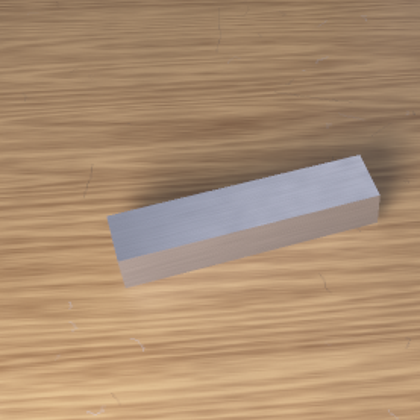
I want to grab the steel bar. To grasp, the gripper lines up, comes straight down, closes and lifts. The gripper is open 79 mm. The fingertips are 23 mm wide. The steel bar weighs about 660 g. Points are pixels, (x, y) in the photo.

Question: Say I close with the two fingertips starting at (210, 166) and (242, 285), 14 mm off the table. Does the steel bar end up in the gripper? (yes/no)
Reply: yes
